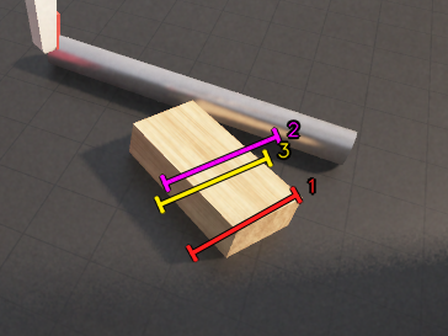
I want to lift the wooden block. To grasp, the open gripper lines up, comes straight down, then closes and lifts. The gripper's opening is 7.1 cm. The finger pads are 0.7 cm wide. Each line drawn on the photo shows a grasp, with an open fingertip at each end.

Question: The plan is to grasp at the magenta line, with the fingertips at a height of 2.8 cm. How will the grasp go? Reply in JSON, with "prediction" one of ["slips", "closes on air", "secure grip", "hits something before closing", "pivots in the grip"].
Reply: {"prediction": "closes on air"}
